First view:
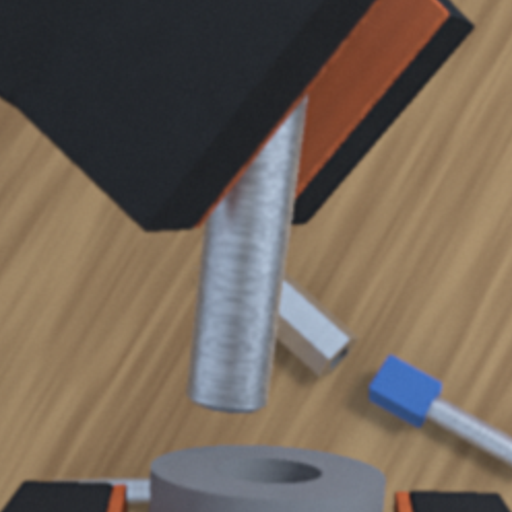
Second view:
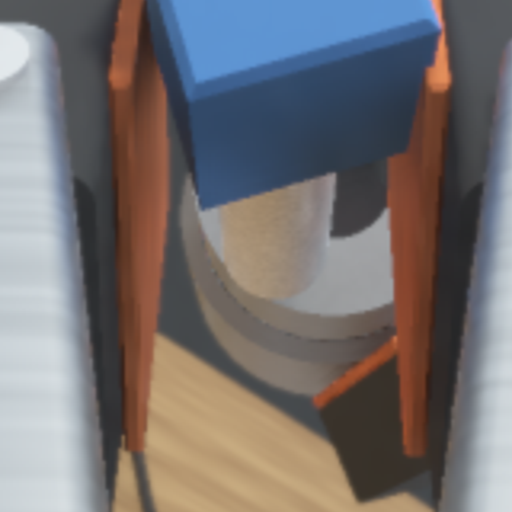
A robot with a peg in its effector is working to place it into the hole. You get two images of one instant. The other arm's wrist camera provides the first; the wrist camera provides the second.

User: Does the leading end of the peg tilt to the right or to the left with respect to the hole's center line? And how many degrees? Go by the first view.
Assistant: left, 4°
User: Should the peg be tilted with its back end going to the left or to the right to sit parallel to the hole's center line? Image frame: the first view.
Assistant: left
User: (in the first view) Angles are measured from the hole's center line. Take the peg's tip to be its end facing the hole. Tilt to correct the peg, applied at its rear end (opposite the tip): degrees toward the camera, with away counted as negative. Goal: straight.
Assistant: -2°
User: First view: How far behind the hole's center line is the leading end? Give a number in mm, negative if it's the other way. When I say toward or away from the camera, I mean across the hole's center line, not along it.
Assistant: +5.7
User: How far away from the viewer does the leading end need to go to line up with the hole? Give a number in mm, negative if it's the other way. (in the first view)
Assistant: -5.7
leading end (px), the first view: [225, 404]
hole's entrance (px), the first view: [268, 470]
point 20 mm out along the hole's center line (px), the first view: [283, 210]
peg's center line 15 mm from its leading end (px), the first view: [248, 220]
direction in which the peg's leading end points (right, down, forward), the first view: [-0.12, 0.94, 0.32]
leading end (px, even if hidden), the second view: [275, 248]
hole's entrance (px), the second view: [331, 175]
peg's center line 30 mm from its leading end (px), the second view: [276, 86]
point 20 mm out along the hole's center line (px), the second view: [338, 97]
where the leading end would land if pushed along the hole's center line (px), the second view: [275, 260]
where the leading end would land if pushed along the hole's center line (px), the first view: [223, 452]
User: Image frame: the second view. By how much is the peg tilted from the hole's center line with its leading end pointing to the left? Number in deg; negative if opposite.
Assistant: +1
